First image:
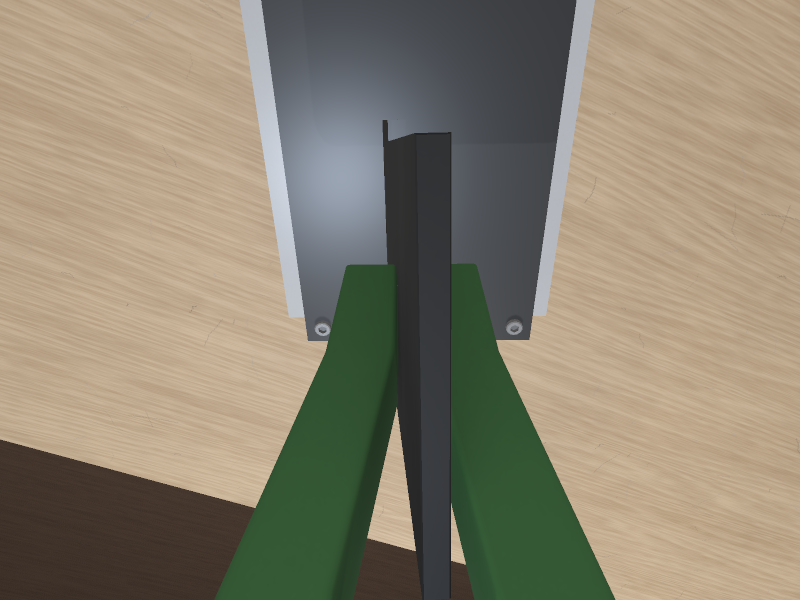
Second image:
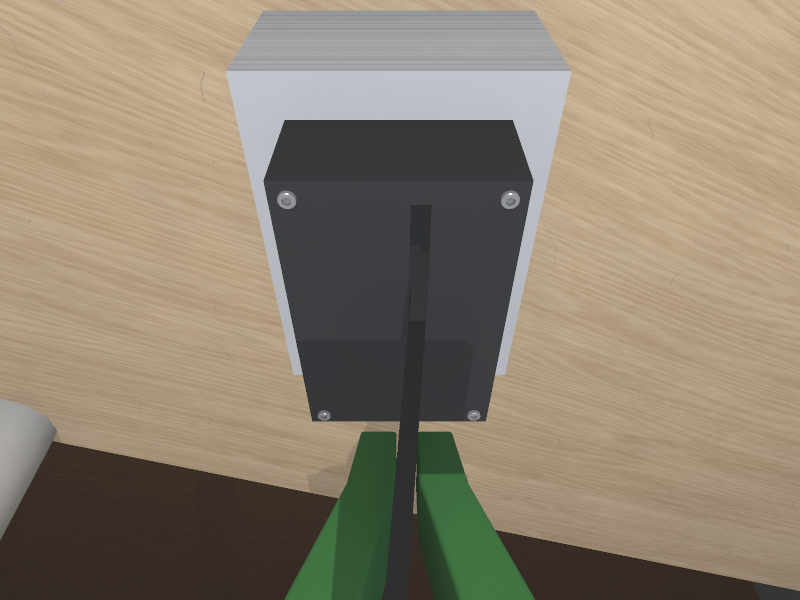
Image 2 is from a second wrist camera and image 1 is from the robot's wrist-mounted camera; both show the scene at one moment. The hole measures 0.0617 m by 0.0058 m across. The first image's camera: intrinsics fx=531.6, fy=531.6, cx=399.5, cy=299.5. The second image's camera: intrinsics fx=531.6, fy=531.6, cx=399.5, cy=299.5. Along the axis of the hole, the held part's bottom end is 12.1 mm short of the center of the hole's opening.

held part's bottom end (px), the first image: (395, 259)
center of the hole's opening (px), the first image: (396, 231)
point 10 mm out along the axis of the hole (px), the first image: (395, 247)
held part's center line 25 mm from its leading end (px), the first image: (401, 281)
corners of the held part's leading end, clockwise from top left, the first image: (384, 142), (399, 142), (404, 363), (391, 363)
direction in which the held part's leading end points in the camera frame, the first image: [-0.07, -0.27, 0.96]
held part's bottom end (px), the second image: (420, 309)
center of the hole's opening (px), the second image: (418, 288)
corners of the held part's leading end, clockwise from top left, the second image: (414, 250), (430, 251), (424, 352), (412, 351)
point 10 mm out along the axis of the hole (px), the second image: (419, 310)
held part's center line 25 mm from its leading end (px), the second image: (414, 390)
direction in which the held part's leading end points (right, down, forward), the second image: [0.09, -0.87, 0.49]
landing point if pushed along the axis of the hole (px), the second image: (419, 282)
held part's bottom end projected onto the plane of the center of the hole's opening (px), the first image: (396, 239)
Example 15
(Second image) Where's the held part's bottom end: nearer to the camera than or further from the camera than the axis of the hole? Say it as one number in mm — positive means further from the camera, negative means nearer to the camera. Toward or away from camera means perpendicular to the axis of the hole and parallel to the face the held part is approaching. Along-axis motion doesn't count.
-2.5
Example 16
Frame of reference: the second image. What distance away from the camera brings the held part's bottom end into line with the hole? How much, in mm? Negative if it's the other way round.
2.5
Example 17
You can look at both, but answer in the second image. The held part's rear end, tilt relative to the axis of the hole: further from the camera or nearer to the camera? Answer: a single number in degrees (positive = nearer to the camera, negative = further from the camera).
-16
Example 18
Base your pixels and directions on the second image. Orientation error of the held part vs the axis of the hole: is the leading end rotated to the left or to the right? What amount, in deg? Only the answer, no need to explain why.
6 deg right
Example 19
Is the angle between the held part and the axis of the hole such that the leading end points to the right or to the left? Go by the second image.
right
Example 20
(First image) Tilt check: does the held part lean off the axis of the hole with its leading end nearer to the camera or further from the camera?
further
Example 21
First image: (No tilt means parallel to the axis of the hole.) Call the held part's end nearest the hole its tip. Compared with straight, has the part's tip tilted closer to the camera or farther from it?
Farther from the camera.
